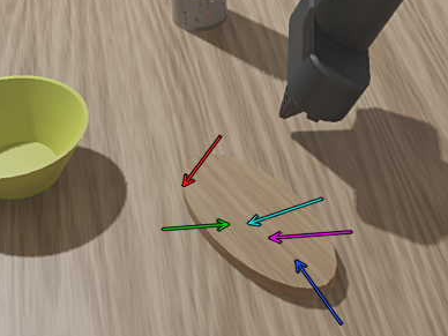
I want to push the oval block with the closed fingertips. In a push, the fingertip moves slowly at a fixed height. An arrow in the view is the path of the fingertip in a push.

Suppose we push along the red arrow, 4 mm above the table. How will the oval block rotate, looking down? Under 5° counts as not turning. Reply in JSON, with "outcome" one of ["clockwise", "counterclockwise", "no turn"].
{"outcome": "counterclockwise"}
